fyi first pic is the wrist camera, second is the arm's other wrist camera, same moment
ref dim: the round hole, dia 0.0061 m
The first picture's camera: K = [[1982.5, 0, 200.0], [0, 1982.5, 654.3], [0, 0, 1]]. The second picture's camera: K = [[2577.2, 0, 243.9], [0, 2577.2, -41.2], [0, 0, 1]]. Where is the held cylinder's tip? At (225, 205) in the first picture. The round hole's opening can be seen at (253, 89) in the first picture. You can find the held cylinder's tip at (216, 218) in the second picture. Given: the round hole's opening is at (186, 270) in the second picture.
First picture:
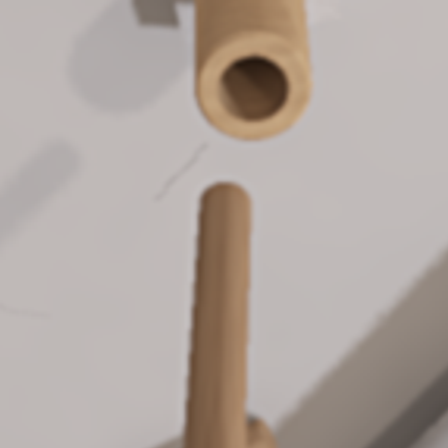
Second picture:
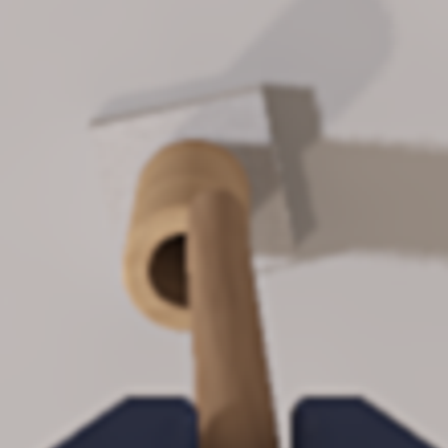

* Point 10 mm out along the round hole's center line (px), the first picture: (255, 148)
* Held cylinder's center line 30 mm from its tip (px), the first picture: (215, 421)
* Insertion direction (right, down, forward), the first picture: [0.00, -0.68, 0.73]
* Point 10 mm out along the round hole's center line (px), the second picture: (183, 304)
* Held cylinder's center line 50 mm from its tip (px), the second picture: (237, 428)
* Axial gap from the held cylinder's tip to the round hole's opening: 0.0084 m
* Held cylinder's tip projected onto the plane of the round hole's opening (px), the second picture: (217, 192)
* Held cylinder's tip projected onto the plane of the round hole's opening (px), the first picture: (224, 154)
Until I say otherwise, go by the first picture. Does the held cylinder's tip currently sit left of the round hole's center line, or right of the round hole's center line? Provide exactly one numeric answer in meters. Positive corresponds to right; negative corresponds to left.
-0.0026
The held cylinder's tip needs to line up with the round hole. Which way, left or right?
Right
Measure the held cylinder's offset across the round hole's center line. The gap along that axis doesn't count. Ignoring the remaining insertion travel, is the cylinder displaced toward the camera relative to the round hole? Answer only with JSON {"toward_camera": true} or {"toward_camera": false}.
{"toward_camera": false}
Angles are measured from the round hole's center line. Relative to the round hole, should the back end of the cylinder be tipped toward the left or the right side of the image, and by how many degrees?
Toward the right side, 2 degrees
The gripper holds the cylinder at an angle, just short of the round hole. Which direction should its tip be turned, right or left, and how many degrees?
Left, 2 degrees
